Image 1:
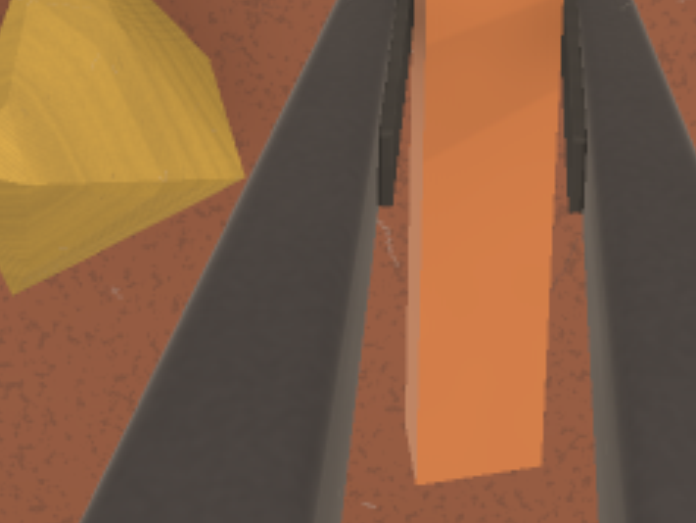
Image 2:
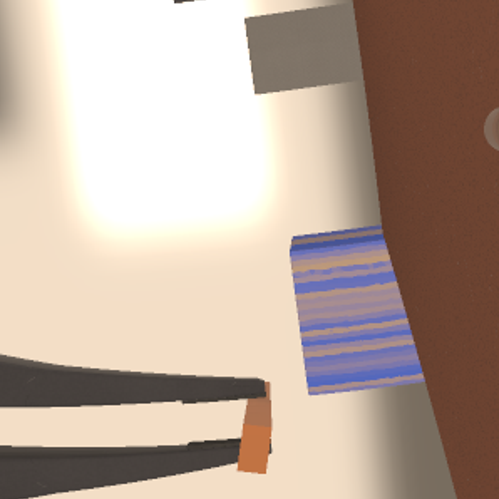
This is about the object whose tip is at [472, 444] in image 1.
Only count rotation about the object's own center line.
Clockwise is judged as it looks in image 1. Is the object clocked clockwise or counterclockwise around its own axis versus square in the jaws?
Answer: Counterclockwise

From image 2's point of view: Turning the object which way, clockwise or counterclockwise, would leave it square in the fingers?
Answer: Counterclockwise

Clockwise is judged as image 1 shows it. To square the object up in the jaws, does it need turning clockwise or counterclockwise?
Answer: Clockwise

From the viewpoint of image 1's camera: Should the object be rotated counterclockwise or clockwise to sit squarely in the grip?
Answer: Clockwise
